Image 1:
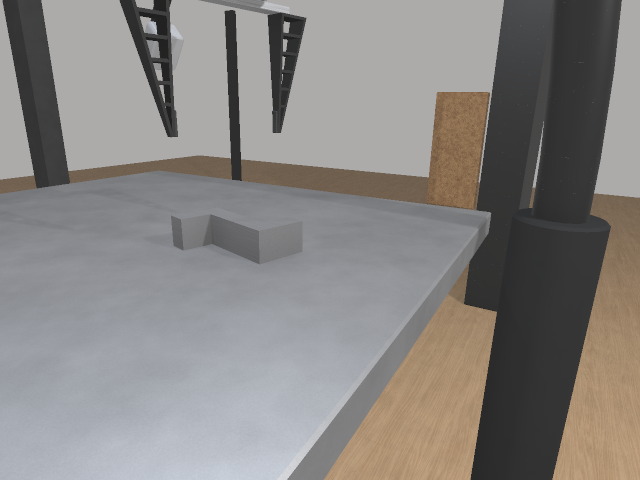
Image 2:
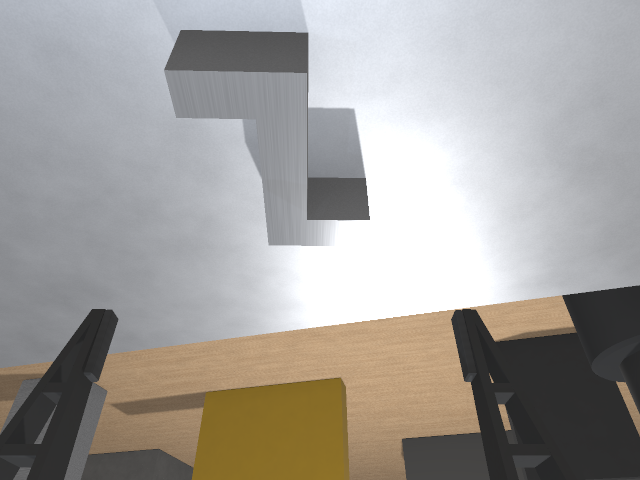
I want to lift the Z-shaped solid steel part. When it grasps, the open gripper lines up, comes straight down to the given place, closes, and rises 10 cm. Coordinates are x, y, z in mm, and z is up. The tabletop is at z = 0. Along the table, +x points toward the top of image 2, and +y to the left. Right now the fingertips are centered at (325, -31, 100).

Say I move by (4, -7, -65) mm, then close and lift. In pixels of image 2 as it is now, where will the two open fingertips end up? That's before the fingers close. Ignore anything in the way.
(179, 159) and (439, 159)

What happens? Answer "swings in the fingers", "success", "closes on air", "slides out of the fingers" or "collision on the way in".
closes on air

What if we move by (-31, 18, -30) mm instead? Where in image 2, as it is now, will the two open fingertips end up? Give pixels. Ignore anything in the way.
(119, 288) and (374, 288)

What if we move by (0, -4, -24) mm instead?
(149, 250) and (450, 250)

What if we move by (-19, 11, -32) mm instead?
(128, 265) and (394, 265)

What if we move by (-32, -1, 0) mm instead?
(150, 362) and (433, 362)
